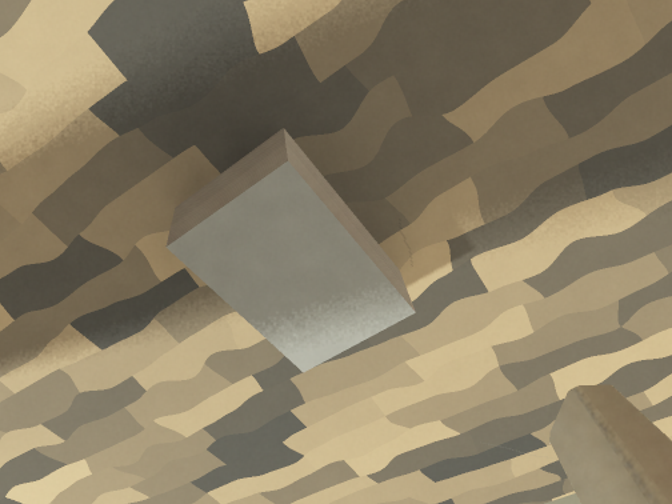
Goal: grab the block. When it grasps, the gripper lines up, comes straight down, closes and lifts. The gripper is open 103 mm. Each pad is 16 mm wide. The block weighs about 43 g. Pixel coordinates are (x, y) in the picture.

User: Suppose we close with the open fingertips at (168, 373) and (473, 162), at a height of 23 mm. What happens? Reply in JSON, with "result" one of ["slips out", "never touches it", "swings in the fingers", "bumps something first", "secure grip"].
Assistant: {"result": "never touches it"}
